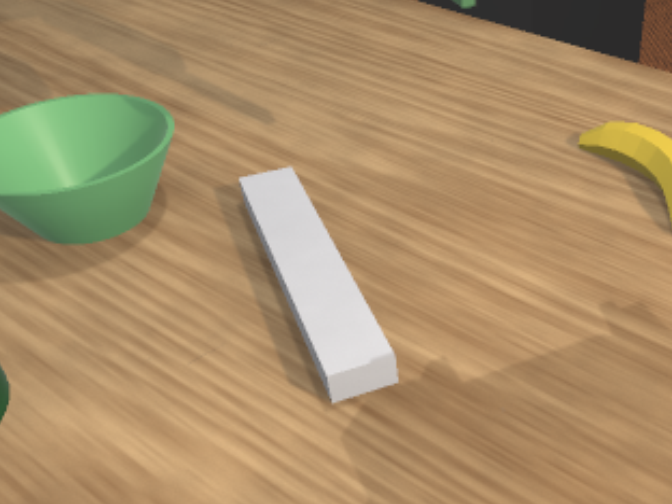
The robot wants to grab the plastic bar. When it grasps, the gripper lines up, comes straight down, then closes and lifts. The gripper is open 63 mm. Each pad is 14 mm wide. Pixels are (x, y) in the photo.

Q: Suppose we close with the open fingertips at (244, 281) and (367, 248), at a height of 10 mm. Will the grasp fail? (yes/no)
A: no
